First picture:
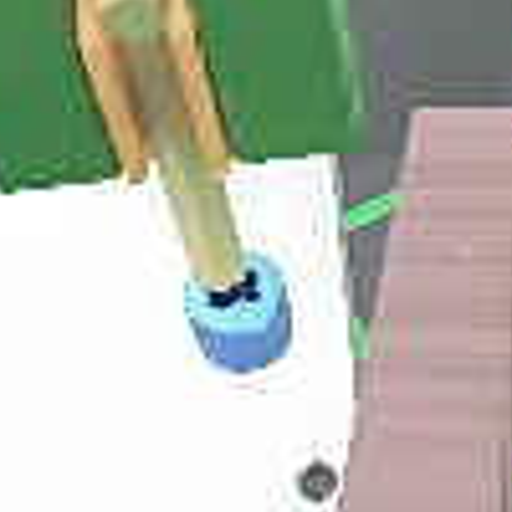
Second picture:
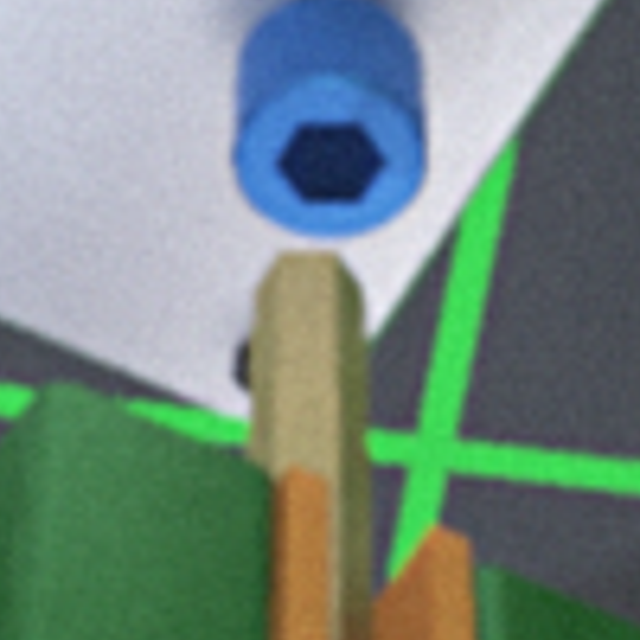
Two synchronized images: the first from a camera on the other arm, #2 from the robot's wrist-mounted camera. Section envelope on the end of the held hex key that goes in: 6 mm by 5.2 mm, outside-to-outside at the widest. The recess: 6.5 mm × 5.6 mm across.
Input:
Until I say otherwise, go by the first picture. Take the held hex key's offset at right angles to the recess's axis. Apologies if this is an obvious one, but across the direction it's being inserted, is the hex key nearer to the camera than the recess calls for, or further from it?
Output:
nearer
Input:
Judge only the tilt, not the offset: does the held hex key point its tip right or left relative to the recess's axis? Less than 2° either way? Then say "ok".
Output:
ok
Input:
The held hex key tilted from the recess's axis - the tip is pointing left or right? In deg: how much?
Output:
0°
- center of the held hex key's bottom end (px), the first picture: (221, 269)
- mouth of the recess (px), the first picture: (232, 290)
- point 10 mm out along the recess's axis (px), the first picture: (216, 238)
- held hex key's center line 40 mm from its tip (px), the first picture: (139, 15)
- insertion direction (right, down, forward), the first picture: [0.02, 0.45, 0.89]
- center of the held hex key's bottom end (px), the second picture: (309, 285)
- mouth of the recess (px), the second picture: (330, 163)
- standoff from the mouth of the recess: 7.8 mm
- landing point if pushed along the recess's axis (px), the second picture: (309, 193)
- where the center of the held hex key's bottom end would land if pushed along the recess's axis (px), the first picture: (233, 309)
